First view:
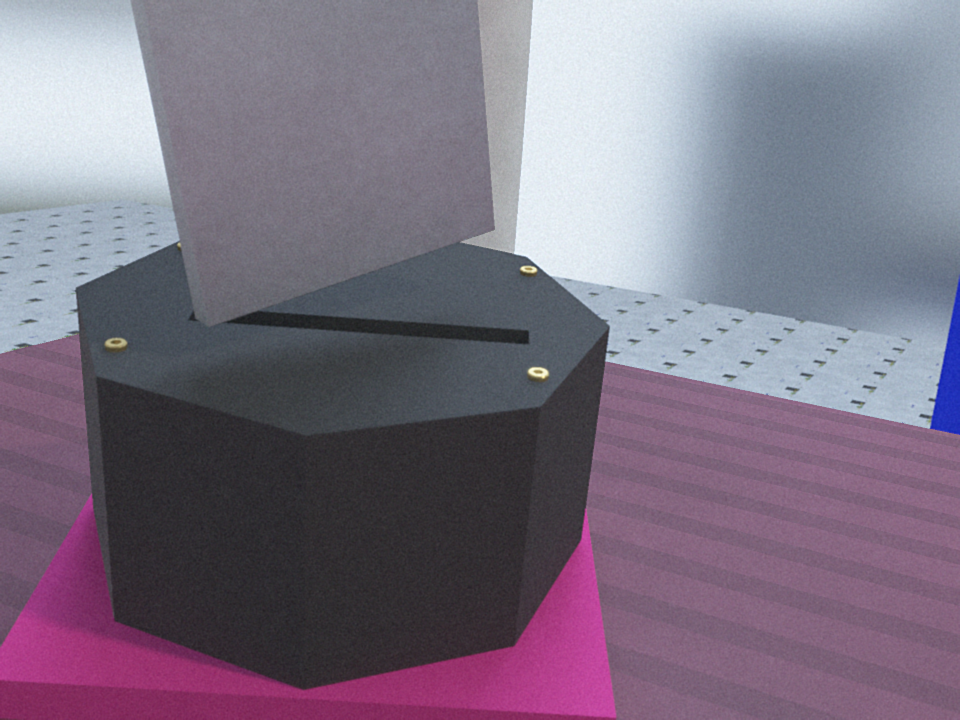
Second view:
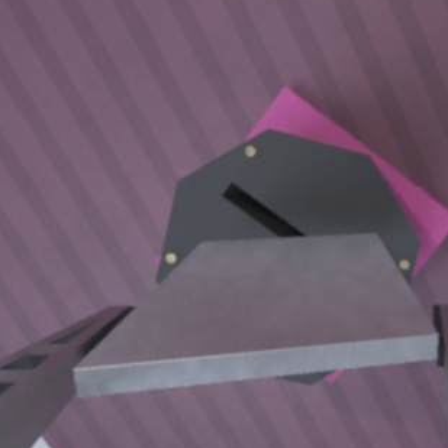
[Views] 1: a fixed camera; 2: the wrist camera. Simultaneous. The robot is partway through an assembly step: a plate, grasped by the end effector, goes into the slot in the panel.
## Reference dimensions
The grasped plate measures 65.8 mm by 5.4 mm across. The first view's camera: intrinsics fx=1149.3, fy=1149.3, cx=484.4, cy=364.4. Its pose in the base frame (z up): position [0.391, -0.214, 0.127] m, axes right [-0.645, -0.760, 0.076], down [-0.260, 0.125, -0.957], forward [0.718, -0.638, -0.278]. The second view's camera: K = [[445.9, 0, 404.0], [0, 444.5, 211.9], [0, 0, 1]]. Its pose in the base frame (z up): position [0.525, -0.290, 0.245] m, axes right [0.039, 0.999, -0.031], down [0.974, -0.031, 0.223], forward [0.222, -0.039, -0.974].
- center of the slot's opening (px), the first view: (361, 325)
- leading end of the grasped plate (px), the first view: (355, 271)
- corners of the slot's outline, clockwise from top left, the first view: (195, 306), (528, 330), (529, 344), (187, 320)
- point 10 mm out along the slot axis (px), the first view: (362, 278)
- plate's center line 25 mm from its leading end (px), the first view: (338, 147)
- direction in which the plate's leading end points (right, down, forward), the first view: [0.08, 0.89, 0.44]
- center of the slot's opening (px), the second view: (294, 237)
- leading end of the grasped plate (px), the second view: (292, 244)
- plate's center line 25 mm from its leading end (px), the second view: (289, 262)
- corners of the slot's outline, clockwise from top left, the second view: (231, 181), (365, 278), (355, 291), (221, 195)
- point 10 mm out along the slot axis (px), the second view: (290, 241)
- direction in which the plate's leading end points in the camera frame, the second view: [-0.20, -0.18, 0.96]
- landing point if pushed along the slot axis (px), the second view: (297, 239)
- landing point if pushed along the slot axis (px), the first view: (354, 325)
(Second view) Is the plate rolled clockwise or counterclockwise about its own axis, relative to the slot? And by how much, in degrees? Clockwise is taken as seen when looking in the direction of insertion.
38° counterclockwise
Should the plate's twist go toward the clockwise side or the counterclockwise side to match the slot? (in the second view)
clockwise
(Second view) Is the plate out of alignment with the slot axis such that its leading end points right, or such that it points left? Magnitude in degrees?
8° left
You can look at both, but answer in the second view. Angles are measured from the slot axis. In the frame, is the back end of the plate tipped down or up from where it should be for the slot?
down
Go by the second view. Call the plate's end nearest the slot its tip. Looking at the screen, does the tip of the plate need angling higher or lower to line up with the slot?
Lower
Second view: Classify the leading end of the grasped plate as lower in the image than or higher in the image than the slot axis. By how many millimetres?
0.6 mm lower
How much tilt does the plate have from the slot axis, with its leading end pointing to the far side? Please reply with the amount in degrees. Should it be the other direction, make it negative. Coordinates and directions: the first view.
0
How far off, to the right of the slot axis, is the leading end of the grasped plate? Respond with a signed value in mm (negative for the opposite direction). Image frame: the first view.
-1.4
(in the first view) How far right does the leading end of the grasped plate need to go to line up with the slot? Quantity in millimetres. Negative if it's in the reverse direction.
1.4
